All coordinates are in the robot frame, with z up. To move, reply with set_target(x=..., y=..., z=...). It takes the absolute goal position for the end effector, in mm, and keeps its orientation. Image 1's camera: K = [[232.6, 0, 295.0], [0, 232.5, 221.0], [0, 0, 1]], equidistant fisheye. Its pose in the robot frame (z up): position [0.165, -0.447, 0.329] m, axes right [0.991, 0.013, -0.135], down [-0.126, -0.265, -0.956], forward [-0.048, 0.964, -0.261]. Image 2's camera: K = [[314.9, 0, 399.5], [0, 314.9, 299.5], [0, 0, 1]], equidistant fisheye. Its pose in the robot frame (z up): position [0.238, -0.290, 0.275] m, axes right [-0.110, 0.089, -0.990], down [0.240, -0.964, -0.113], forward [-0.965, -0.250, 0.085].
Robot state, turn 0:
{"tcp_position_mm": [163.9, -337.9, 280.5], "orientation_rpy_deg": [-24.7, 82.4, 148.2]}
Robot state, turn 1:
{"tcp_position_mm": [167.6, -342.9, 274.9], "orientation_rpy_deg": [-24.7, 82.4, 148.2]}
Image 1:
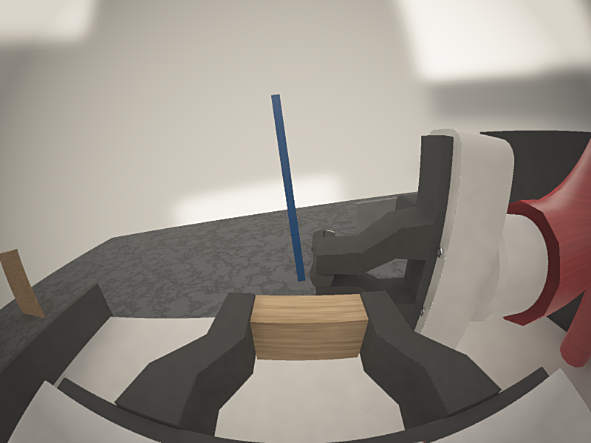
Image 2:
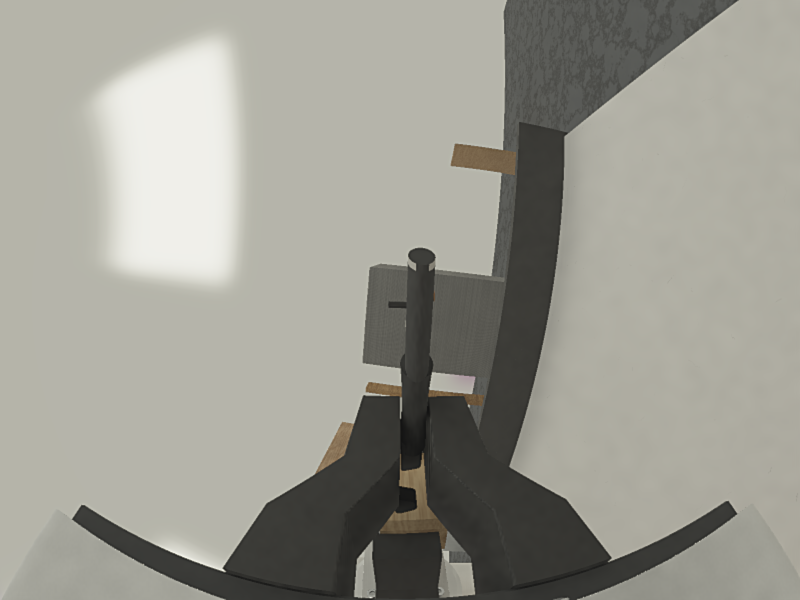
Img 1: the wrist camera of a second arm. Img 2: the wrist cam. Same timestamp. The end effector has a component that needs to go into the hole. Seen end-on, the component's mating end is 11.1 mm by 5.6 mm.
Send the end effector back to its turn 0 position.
set_target(x=163.9, y=-337.9, z=280.5)
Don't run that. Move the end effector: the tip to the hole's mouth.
set_target(x=167.5, y=-362.6, z=274.5)
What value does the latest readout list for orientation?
[-24.7, 82.4, 148.2]
